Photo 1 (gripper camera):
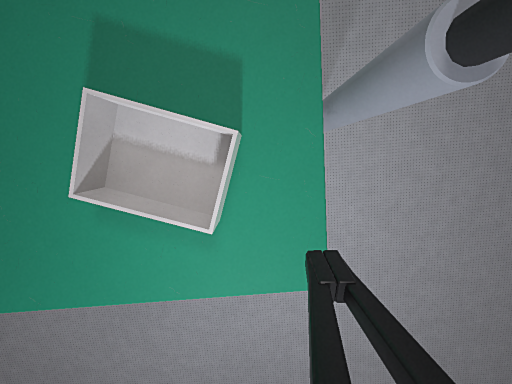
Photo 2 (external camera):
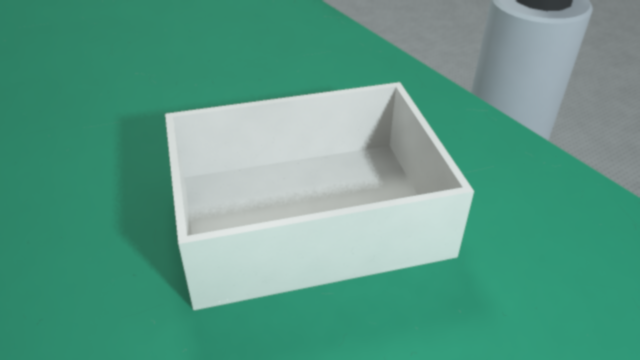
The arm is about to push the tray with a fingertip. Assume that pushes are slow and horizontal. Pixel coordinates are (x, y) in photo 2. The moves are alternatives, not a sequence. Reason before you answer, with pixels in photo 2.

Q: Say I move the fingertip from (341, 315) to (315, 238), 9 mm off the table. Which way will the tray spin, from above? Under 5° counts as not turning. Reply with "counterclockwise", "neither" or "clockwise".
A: Center of mass: (308, 192)
Looking along the push, its line passes 3 mm left of the center of mass.
That leaves almost no lever to turn it.
Answer: neither

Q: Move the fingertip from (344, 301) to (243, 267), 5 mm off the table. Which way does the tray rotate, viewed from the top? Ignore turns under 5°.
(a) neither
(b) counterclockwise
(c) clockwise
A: Center of mass: (308, 192)
Looking along the push, its line passes 55 mm left of the center of mass.
Pushing on the left turns it clockwise.
Answer: c

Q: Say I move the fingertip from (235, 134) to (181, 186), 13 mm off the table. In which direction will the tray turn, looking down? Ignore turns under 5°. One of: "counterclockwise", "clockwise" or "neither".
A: Center of mass: (308, 192)
Looking along the push, its line passes 72 mm right of the center of mass.
Pushing on the right turns it counterclockwise.
Answer: counterclockwise

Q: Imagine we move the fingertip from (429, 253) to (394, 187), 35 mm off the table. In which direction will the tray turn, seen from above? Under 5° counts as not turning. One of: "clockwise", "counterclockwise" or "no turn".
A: Center of mass: (308, 192)
Looking along the push, its line passes 42 mm right of the center of mass.
Pushing on the right turns it counterclockwise.
Answer: counterclockwise

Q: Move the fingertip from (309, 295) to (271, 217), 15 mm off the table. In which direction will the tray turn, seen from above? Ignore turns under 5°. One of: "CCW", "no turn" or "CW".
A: Center of mass: (308, 192)
Looking along the push, its line passes 25 mm left of the center of mass.
Pushing on the left turns it clockwise.
Answer: CW
